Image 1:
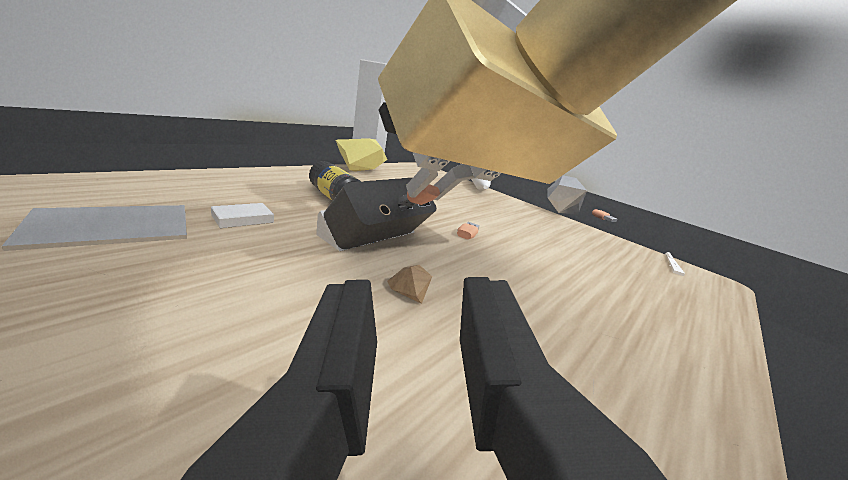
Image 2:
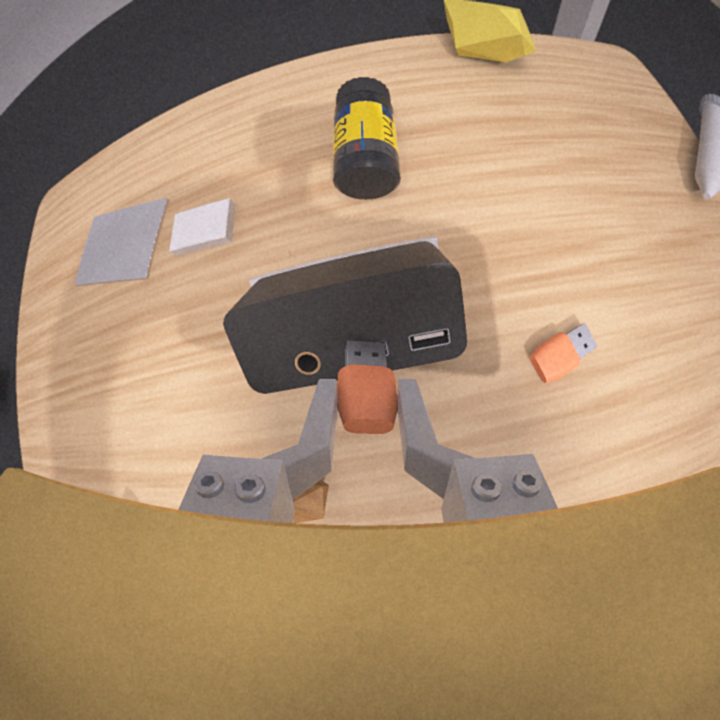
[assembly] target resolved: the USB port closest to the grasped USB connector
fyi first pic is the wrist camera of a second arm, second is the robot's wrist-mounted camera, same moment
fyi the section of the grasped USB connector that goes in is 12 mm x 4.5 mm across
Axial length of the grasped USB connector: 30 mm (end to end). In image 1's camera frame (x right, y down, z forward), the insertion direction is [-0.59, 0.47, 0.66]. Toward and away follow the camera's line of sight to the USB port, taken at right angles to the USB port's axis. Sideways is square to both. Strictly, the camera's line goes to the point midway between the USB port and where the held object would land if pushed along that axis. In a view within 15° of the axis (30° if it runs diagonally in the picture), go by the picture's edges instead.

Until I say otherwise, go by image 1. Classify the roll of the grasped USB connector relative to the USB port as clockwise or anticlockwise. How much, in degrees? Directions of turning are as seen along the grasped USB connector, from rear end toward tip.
clockwise, 20°
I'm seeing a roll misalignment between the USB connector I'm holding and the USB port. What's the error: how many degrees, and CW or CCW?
20° CW
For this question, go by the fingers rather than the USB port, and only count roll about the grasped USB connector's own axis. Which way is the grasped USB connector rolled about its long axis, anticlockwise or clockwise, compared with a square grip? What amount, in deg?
clockwise, 8°
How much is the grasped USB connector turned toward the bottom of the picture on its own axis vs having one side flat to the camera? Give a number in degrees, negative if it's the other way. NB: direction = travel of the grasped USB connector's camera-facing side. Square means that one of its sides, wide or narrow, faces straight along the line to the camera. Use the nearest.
-30
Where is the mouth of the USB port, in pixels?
(405, 206)
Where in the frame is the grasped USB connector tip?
(404, 202)
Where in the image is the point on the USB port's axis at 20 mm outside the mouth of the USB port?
(421, 191)
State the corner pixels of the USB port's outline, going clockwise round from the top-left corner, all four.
(398, 204), (409, 202), (412, 208), (401, 210)
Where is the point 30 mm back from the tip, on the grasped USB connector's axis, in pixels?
(432, 190)
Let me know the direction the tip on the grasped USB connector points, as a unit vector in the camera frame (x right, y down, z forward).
[-0.68, 0.20, 0.71]
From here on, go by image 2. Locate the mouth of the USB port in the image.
(367, 351)
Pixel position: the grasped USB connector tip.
(365, 346)
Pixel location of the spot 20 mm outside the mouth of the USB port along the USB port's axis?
(367, 386)
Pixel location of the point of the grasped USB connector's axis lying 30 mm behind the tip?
(368, 426)
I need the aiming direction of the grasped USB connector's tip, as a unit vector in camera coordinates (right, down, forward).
[-0.04, -0.72, 0.69]
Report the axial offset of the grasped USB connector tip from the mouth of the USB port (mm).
1 mm
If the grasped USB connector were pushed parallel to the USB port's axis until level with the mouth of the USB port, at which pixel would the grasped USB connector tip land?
(365, 344)
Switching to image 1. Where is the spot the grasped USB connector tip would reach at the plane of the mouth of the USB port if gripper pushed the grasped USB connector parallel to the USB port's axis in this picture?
(403, 203)
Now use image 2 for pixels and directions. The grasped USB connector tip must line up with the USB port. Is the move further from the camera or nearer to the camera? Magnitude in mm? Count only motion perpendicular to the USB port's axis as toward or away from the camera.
further, 3 mm
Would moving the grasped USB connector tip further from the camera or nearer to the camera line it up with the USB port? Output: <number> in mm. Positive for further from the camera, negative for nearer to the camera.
3
